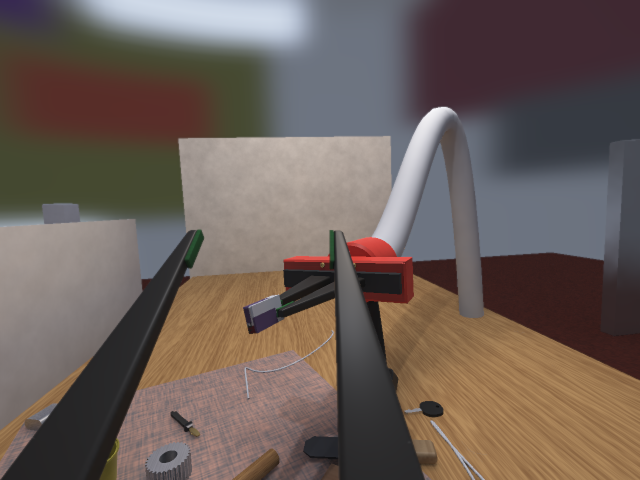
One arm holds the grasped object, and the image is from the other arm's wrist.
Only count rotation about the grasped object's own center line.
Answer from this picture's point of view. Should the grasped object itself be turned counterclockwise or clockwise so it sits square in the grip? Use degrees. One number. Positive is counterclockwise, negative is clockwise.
-10.8
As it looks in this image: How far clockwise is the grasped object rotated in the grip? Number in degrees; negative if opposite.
-10.8
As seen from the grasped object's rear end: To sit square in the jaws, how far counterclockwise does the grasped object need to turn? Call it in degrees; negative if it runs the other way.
10.8
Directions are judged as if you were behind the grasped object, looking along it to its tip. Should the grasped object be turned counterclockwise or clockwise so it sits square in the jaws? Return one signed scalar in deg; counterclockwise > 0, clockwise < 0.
10.8
